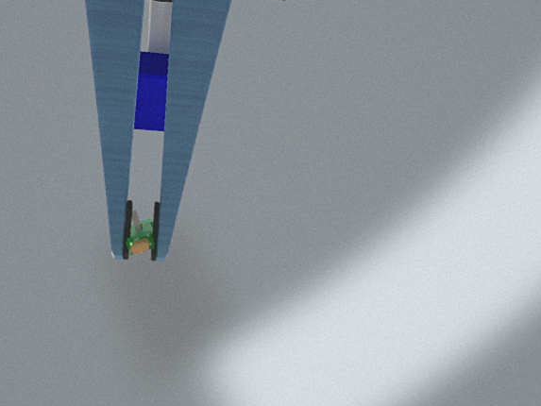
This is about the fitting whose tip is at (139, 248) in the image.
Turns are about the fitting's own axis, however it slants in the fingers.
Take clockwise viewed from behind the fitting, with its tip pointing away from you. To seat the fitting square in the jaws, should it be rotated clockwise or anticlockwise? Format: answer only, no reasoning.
Anticlockwise
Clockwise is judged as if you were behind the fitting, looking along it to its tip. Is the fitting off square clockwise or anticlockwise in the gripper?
Clockwise
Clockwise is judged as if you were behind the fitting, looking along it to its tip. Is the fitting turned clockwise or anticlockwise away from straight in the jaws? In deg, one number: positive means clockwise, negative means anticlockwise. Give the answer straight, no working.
20
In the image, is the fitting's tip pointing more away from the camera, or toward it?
Toward
